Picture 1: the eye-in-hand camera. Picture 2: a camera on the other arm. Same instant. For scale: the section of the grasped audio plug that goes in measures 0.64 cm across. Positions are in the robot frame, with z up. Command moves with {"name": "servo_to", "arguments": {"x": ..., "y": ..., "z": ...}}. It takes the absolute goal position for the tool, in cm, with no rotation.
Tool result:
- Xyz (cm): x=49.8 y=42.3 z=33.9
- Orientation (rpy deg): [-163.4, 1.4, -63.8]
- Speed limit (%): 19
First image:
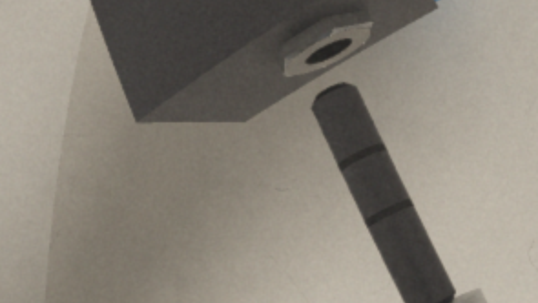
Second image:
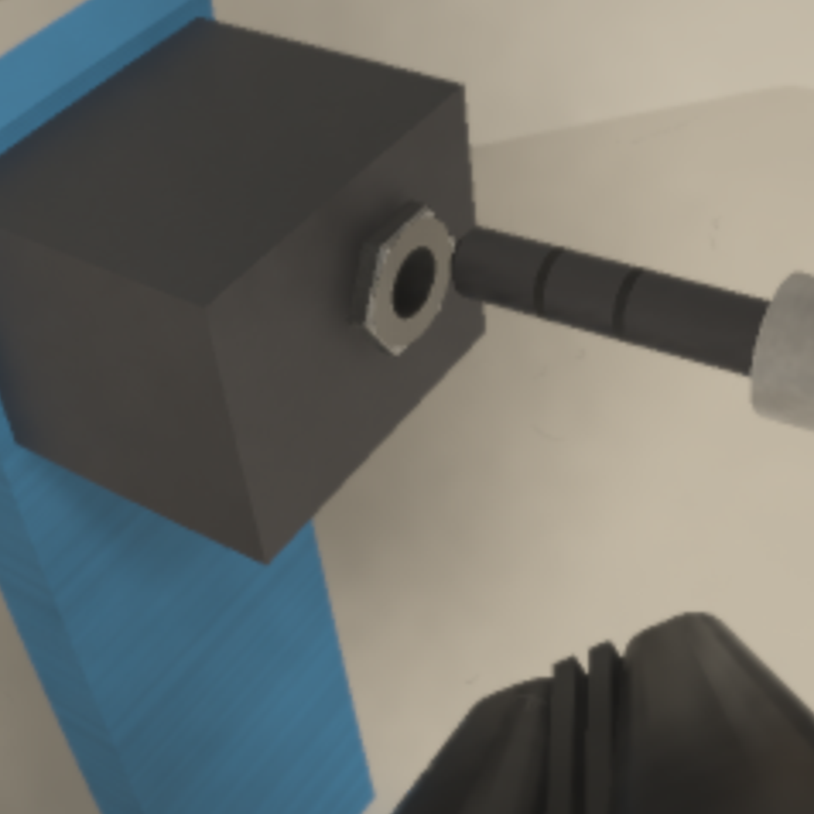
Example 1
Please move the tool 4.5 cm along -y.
{"name": "servo_to", "arguments": {"x": 49.8, "y": 37.8, "z": 33.9}}
